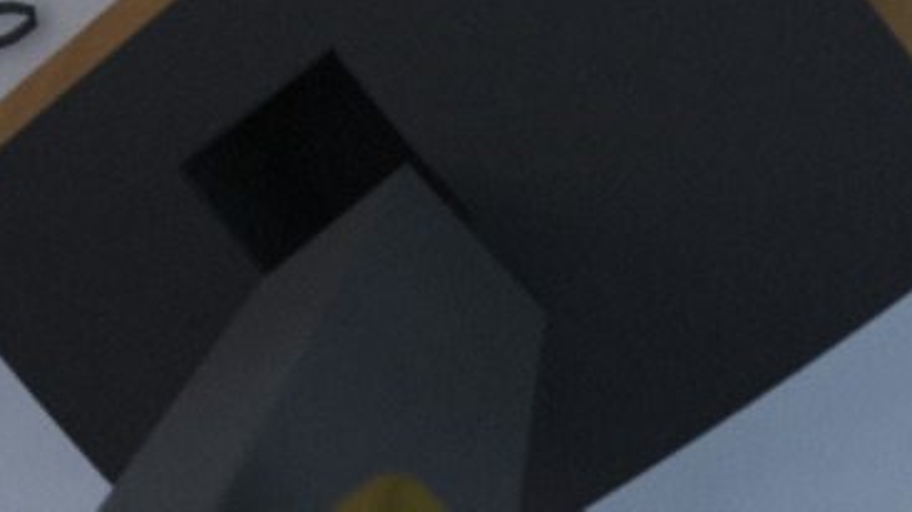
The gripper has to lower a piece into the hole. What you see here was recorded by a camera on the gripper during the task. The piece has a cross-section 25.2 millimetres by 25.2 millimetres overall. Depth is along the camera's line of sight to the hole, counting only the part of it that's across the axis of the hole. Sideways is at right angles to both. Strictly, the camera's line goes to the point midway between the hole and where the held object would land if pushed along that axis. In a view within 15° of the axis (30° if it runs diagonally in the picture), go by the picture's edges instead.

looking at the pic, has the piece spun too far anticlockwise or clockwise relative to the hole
anticlockwise
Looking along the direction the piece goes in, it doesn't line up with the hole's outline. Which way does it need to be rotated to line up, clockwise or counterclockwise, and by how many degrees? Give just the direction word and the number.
clockwise 2
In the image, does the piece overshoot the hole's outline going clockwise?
No.
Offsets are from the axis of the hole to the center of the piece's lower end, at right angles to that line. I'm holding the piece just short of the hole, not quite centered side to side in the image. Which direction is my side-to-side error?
Rightward.
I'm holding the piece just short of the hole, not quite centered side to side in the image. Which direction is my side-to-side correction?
Leftward.
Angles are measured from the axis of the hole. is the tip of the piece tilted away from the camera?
yes
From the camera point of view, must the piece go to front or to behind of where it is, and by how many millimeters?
To front, 6 mm
